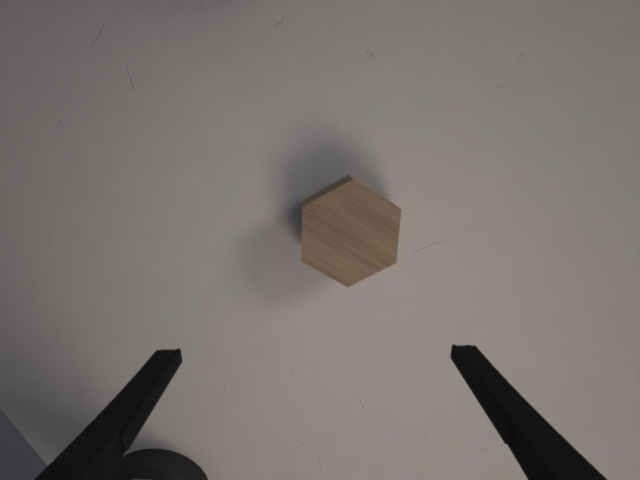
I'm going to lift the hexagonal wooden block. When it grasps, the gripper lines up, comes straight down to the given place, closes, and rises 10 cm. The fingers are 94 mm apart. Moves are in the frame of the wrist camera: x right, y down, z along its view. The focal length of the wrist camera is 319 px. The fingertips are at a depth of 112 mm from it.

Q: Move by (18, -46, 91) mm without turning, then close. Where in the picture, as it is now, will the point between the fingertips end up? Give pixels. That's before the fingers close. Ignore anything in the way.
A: (346, 229)

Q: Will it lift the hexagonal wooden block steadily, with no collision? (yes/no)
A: yes

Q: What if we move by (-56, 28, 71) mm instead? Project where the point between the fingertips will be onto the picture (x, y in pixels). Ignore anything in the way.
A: (219, 357)

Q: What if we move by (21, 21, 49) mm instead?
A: (359, 360)

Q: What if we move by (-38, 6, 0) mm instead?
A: (209, 370)

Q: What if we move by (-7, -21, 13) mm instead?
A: (298, 287)

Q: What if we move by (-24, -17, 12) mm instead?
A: (255, 298)
